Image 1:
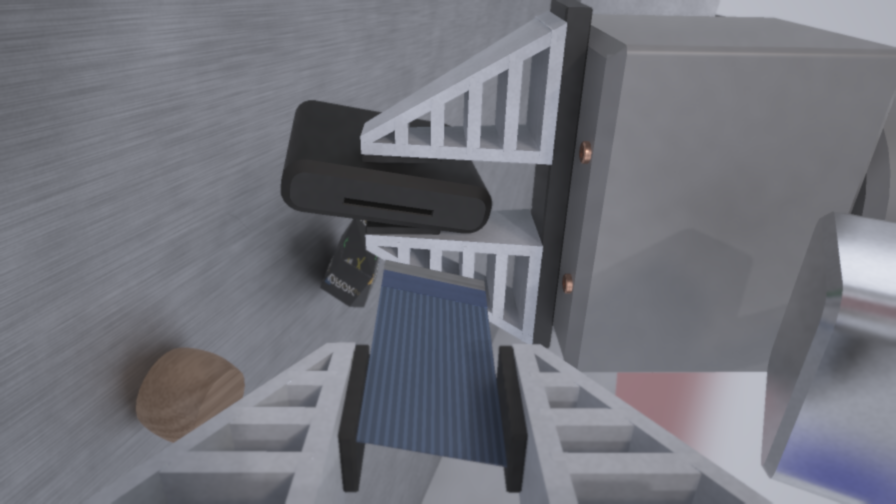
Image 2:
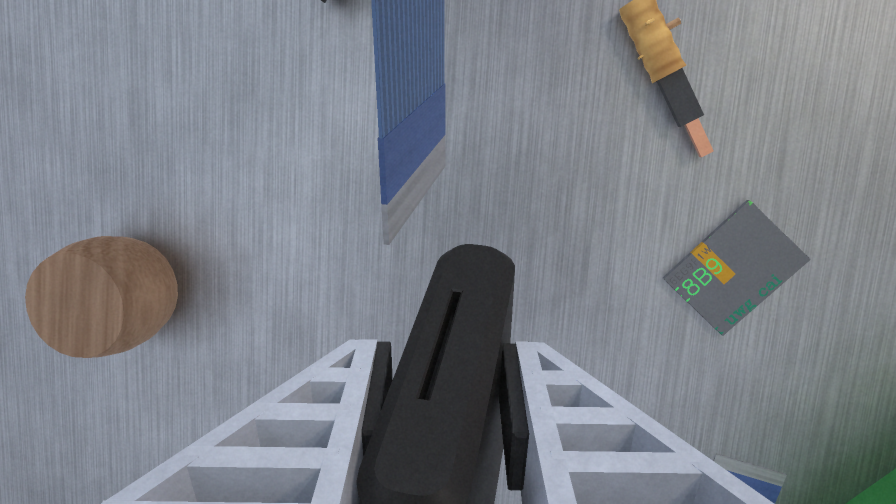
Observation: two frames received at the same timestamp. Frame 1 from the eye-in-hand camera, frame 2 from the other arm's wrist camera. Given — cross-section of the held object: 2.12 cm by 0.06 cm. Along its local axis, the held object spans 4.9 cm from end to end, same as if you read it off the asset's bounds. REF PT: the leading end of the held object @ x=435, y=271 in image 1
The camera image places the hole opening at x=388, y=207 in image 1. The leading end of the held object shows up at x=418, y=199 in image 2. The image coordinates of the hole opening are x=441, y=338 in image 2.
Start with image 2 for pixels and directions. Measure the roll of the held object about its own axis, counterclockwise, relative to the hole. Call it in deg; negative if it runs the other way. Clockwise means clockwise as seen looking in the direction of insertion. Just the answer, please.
-1
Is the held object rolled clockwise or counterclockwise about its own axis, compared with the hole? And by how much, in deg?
1 deg clockwise
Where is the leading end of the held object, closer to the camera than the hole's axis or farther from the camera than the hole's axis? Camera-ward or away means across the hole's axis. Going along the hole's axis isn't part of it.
Closer
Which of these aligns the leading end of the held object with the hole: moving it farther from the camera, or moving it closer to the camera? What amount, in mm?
7.4 mm farther
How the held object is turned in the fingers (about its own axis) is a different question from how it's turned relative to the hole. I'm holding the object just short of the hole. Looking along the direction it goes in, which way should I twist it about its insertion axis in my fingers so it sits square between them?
Counterclockwise
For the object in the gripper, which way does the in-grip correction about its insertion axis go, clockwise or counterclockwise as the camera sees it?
counterclockwise
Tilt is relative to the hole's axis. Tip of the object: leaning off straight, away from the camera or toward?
Toward
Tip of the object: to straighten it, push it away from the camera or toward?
Away
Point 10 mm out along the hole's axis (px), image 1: x=392, y=225
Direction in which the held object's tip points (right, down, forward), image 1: [-0.01, -0.48, 0.88]
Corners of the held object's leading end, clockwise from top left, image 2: x=440, y=167, x=444, y=167, x=390, y=243, x=384, y=242
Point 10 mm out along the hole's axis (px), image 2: x=440, y=286
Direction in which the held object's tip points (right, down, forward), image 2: [0.00, 0.88, 0.48]
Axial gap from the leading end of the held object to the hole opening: 28.4 mm
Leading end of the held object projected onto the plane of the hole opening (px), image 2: x=428, y=378
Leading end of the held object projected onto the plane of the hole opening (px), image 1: x=418, y=212
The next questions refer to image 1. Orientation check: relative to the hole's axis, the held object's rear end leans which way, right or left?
Left
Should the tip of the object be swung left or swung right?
It should be swung left.
